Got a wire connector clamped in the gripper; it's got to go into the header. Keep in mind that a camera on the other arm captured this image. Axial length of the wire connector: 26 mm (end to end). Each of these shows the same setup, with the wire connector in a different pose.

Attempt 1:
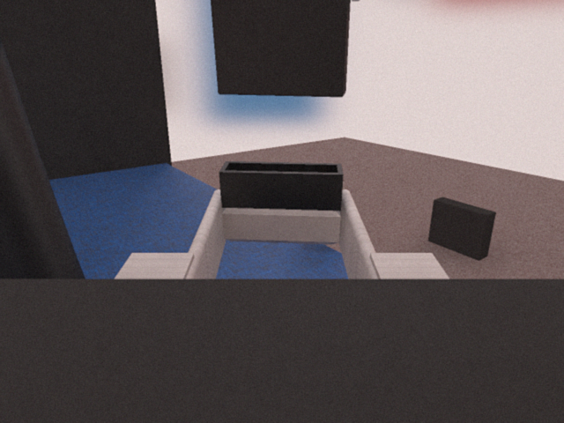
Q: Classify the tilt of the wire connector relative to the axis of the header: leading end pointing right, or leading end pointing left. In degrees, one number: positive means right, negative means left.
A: 1

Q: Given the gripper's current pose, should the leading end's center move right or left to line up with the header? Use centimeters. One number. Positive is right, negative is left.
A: 0.00

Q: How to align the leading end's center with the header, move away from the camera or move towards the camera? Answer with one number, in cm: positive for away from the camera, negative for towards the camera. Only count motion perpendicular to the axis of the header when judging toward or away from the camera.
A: 0.69

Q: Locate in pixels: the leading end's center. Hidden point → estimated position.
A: (281, 94)

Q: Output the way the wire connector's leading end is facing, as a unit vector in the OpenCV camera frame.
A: [0.02, 0.91, 0.42]

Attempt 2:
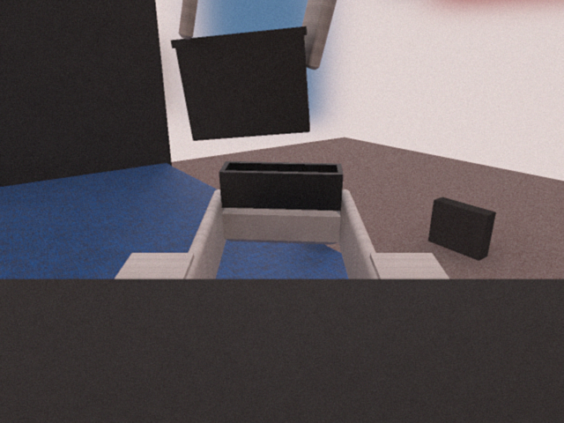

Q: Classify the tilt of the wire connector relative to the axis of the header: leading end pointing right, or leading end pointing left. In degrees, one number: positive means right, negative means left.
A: 5

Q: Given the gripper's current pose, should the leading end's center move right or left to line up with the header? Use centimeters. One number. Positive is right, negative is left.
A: 0.83

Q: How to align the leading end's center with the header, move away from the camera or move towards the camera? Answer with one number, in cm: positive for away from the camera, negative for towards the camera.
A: 0.25

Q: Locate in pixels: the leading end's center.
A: (252, 134)

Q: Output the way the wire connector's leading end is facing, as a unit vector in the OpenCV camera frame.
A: [0.09, 0.91, 0.41]
